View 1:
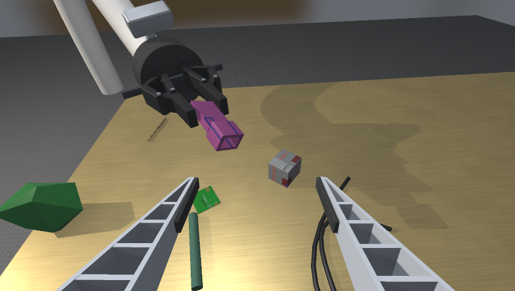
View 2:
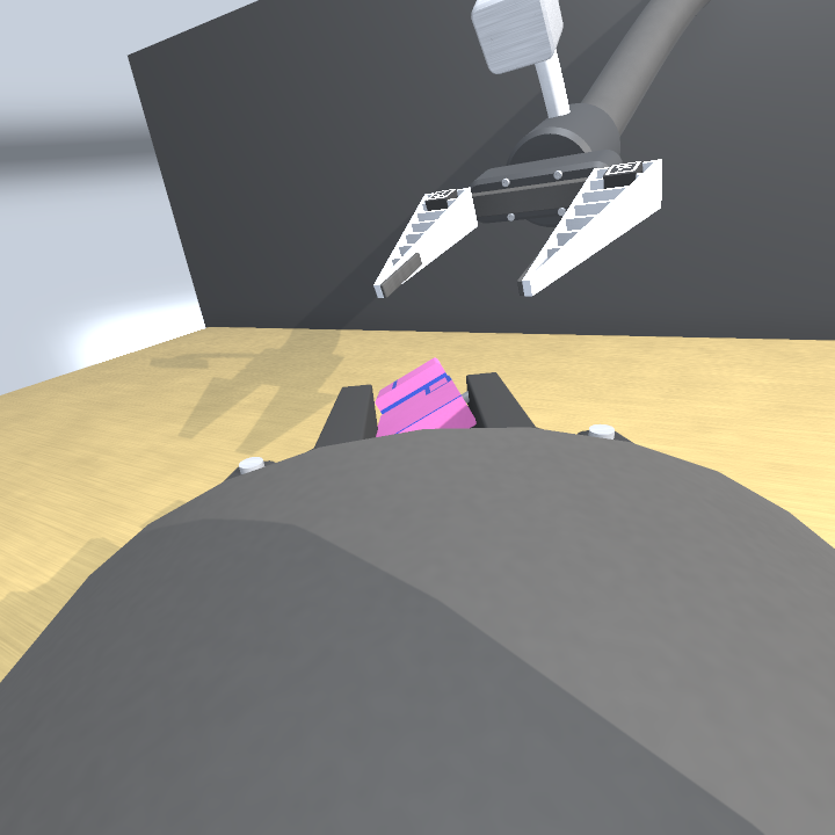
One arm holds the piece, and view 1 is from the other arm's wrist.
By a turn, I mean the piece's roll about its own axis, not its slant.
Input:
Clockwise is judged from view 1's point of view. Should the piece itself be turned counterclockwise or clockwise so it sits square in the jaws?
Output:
Counterclockwise
